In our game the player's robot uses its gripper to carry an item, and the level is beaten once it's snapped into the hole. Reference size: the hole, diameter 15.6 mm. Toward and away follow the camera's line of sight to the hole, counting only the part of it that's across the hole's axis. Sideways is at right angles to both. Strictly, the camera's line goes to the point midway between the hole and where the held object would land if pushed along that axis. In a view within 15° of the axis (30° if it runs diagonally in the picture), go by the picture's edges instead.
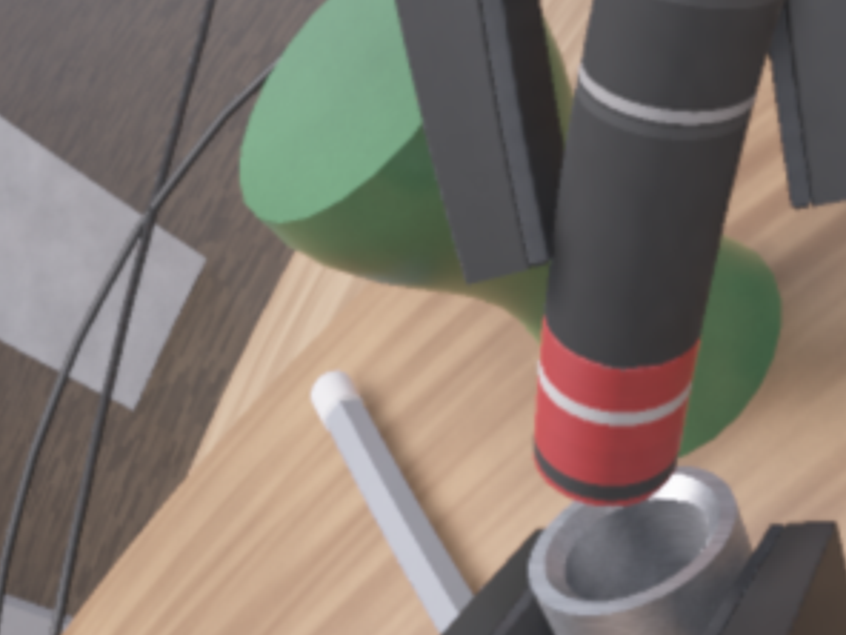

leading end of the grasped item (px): [605, 455]
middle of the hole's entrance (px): [630, 535]
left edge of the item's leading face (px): [534, 467]
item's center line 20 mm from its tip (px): [629, 281]
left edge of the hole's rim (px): [559, 568]
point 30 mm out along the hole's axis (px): [528, 261]
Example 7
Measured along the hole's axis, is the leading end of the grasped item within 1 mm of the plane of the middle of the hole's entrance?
no
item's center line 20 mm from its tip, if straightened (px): [538, 270]
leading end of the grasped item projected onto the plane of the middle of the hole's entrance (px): [631, 522]
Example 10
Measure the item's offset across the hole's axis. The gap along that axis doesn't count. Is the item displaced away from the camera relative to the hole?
Yes
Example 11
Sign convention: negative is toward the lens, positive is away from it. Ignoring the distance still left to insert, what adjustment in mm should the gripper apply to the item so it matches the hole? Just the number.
-2.1
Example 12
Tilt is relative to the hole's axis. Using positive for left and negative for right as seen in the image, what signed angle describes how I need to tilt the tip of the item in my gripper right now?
-20.7°
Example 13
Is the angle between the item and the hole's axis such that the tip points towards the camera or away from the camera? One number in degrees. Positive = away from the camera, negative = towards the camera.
16.5
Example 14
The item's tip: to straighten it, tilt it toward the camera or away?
Toward, by 16.5°.
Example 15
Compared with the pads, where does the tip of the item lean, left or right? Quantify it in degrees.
left, 21.8°
